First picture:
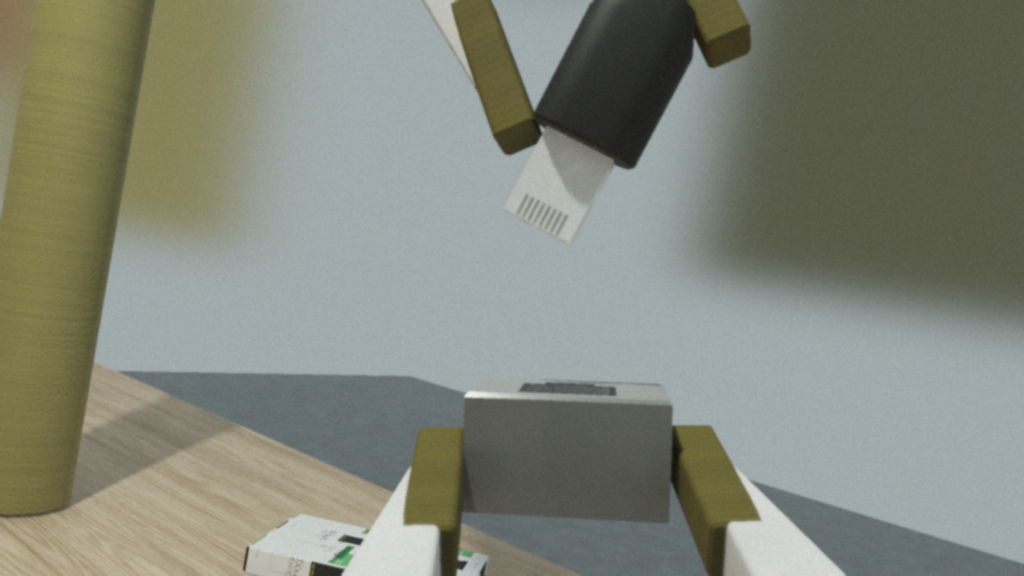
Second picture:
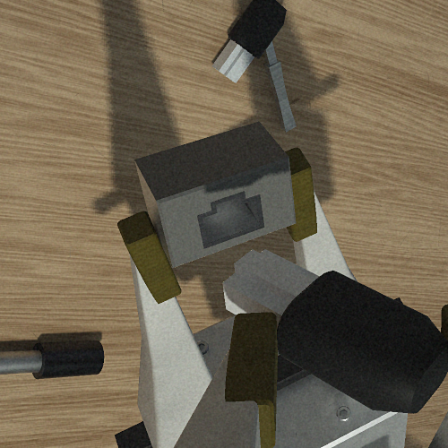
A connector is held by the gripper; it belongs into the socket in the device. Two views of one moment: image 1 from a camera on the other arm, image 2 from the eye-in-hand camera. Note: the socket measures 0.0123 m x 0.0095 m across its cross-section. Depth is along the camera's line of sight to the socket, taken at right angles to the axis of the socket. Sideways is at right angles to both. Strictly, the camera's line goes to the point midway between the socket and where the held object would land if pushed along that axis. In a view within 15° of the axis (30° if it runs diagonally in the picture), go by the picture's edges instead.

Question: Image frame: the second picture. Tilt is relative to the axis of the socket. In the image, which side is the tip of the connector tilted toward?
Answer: Left
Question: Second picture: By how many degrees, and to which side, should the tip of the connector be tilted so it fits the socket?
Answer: 25° to the right
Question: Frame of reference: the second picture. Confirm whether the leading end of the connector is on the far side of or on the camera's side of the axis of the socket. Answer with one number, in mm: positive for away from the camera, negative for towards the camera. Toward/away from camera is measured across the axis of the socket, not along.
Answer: -8
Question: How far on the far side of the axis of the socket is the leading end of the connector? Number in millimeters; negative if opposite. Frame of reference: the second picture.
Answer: -8
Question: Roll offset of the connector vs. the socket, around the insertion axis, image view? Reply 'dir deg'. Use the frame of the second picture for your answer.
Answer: cw 3
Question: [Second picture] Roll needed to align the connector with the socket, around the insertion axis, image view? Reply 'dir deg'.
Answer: ccw 3
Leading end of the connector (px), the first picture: (538,228)
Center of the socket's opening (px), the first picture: (568,389)
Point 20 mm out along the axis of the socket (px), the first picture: (572,257)
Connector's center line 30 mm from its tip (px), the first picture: (627,58)
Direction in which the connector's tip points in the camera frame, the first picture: [-0.46, 0.88, 0.07]
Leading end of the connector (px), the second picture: (244,278)
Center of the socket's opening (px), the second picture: (231,221)
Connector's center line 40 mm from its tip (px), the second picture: (429,377)
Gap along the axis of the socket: 25 mm
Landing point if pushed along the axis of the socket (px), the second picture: (201,207)
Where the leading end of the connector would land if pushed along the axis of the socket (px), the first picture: (533,382)
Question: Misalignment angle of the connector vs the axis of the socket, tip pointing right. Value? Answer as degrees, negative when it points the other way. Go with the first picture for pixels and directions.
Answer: -26
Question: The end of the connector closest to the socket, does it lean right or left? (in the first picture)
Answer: It leans left.
